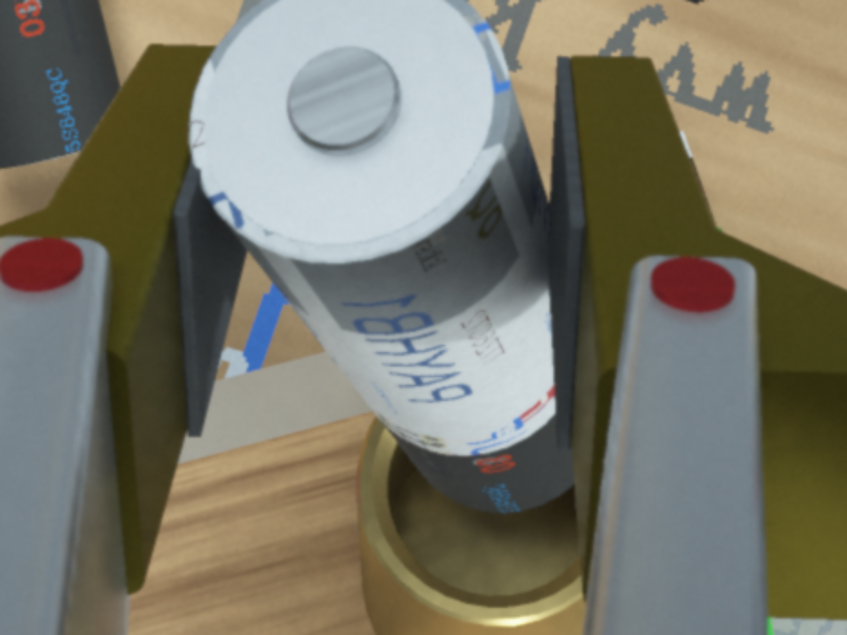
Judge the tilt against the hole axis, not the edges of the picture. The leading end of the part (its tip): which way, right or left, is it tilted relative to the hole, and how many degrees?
Right, 10°
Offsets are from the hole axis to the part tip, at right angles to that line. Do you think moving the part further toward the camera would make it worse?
No
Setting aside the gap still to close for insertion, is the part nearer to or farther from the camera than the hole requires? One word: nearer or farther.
farther
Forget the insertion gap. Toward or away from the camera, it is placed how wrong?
Too far away from the camera
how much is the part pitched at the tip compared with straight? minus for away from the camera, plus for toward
-7°
